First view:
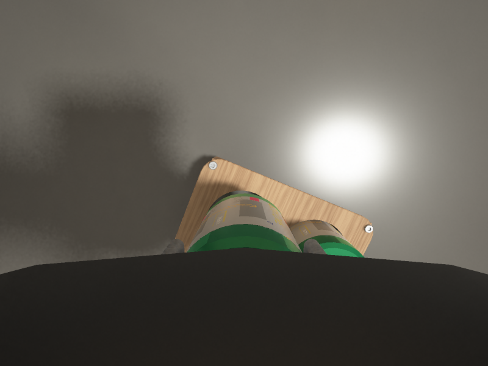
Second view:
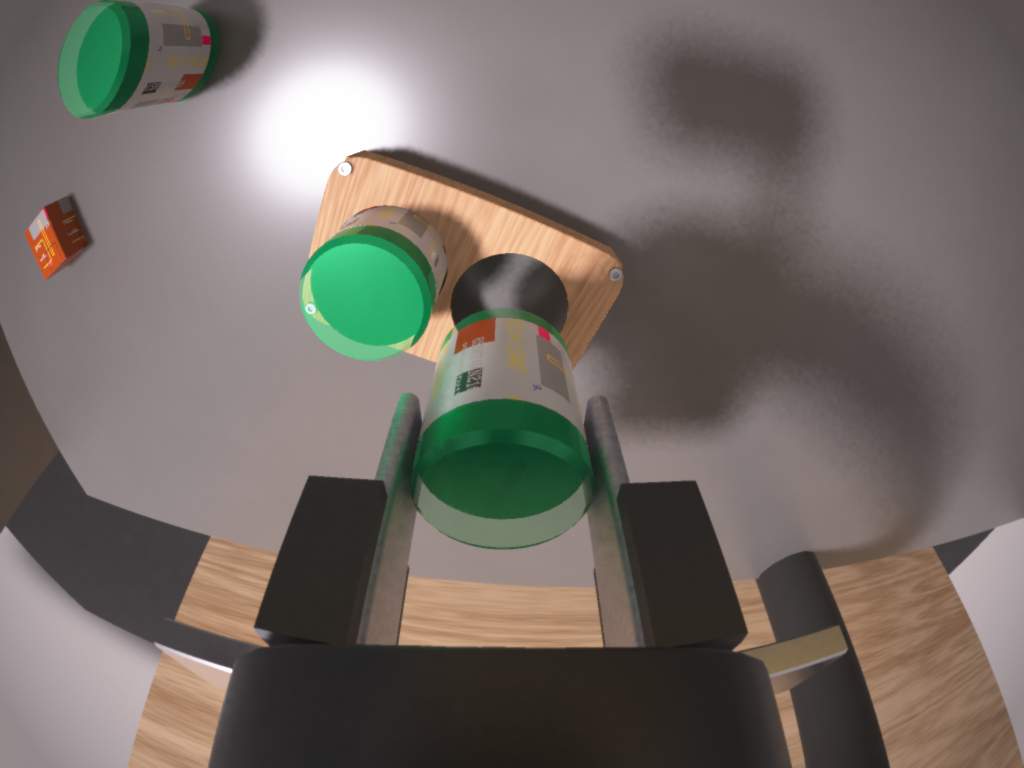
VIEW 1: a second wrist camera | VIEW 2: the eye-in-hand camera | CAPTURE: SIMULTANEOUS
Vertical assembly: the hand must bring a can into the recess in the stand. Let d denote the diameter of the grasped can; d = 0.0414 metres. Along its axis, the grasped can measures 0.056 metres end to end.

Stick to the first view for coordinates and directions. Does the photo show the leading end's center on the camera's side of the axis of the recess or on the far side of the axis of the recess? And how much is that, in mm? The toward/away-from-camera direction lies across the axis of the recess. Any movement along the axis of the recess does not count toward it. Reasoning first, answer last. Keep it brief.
The first view: leading end at (244, 234), recess at (241, 225)
The second view: leading end at (503, 363), recess at (509, 309)
Let g be the gap along the axis, d the offset away from the first view's camera, and s the offset to the right in the first view
s ≈ 1.7 mm
In the first view it looks 4.1 mm out along the axis: 0.33 g + 0.94 d - 0.02 s = 4.1
In the second view it looks 17.3 mm out along the axis: 0.44 g - 0.9 d - 0.04 s = 17.3
Solving: g = 28.2 mm, d = -5.5 mm
So: 5.5 mm to the camera's side
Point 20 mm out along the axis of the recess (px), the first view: (240, 238)
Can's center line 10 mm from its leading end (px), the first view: (244, 242)
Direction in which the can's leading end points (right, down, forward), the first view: [0.00, -0.16, 0.99]
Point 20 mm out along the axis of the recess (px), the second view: (509, 336)
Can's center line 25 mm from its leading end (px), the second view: (503, 414)
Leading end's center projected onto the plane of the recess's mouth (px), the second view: (504, 322)
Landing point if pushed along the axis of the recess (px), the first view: (244, 216)
